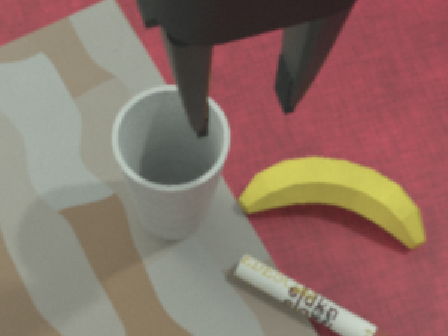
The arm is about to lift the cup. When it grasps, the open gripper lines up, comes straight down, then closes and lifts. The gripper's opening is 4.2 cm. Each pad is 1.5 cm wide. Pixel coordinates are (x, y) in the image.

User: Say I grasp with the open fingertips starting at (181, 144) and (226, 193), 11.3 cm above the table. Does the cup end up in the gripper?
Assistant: No
